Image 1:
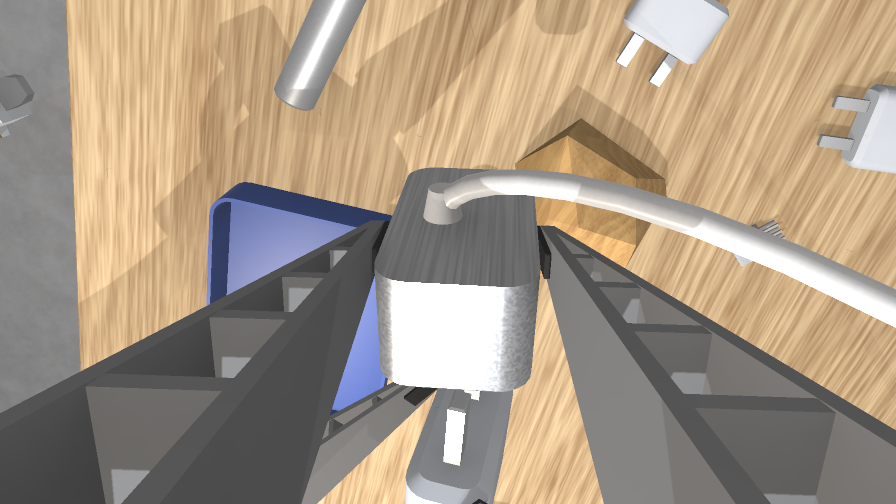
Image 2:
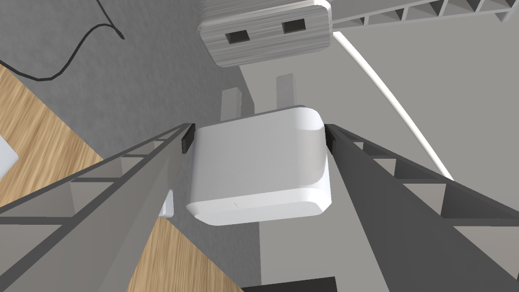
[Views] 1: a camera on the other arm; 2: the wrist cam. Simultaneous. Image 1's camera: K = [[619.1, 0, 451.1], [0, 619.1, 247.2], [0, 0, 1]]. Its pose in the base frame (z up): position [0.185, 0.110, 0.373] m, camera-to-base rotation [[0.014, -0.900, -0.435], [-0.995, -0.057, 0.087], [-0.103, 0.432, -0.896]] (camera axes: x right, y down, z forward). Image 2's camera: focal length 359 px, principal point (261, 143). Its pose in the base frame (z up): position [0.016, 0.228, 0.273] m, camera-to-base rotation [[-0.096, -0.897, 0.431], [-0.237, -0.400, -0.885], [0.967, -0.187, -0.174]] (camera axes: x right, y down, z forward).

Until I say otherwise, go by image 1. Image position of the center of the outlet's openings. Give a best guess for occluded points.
(442, 313)
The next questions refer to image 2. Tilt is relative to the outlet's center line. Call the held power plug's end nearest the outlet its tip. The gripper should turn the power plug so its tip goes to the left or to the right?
So the tip goes to the left.
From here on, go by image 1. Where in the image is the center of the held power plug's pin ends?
(470, 367)
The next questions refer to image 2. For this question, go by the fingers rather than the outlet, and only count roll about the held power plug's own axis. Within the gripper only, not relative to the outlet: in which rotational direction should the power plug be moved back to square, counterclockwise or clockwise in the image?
Clockwise
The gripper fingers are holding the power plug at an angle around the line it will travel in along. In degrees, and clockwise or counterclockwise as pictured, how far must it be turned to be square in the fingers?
22 degrees, clockwise
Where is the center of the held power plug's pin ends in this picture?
(258, 84)
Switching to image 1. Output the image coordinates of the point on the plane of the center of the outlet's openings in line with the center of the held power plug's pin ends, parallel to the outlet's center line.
(472, 301)
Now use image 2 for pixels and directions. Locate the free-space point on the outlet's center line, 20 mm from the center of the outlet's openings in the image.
(268, 75)
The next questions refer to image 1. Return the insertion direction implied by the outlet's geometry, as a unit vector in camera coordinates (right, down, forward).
[0.01, -0.88, -0.48]
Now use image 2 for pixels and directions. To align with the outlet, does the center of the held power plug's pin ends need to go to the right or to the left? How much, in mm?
3.8 mm right
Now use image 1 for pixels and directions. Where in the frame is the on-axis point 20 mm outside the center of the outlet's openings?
(442, 383)
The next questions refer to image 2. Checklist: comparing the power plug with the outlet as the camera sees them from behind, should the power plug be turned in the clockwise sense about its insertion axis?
Yes
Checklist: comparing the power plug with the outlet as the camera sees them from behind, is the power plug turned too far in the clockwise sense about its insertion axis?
No
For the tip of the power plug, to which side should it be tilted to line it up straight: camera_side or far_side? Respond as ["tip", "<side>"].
["tip", "camera_side"]
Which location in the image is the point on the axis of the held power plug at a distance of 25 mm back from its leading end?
(257, 142)
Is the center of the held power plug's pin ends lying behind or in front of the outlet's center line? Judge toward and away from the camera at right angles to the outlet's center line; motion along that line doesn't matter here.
Behind
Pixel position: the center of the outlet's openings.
(265, 31)
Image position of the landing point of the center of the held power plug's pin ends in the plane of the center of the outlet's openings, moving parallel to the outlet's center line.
(256, 44)
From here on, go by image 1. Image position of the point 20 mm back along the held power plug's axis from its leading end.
(464, 427)
